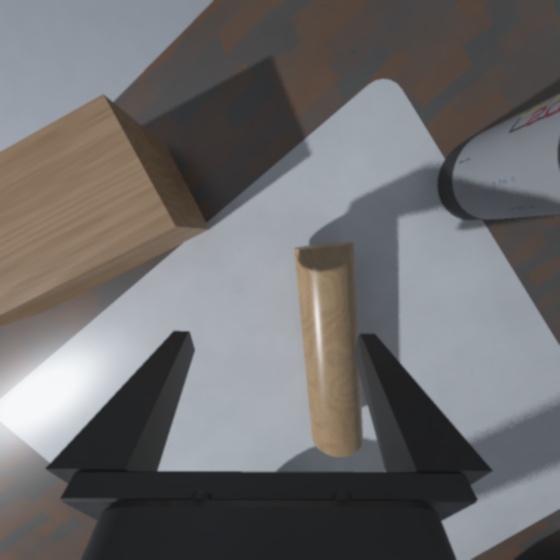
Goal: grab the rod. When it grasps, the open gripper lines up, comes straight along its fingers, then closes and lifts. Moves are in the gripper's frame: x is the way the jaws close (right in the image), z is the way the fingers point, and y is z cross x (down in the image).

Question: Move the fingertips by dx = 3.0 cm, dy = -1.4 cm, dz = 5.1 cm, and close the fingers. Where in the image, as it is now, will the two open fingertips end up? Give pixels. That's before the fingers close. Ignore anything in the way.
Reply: [263, 258] and [388, 260]

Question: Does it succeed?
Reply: No.
